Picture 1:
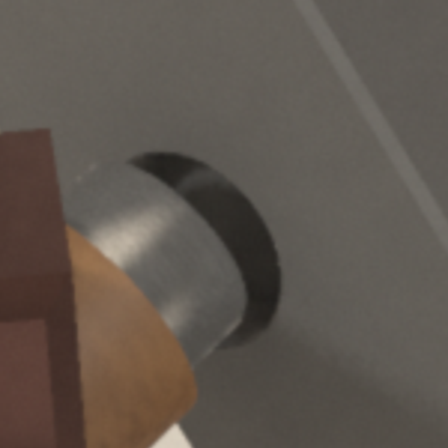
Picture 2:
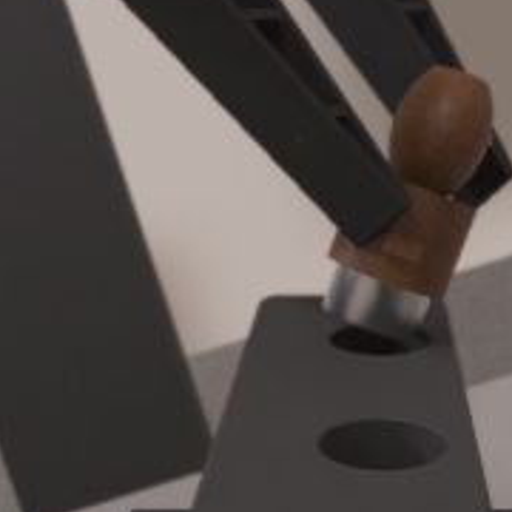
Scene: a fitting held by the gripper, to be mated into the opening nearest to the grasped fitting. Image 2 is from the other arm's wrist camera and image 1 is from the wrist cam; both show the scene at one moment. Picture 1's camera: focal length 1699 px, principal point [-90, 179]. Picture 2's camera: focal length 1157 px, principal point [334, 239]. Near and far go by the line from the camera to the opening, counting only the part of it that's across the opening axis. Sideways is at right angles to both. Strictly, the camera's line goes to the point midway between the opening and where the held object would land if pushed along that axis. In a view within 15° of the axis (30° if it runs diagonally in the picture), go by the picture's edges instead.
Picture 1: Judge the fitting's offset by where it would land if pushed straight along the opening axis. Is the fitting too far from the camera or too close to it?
Too close to the camera, by 2.2 mm.
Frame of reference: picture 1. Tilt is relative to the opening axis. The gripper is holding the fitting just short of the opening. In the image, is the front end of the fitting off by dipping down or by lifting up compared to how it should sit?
up
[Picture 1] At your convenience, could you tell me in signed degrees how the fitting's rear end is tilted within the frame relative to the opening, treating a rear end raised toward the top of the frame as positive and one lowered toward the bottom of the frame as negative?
-6°
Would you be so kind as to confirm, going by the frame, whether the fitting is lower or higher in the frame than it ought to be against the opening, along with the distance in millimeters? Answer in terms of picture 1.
Higher, 1.5 mm
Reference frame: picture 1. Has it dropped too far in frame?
No
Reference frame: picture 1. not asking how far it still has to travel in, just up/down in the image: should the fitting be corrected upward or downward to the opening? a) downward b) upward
a
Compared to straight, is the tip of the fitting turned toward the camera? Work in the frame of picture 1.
Yes
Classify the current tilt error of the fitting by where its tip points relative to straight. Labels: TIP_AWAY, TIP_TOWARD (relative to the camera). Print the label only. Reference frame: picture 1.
TIP_TOWARD
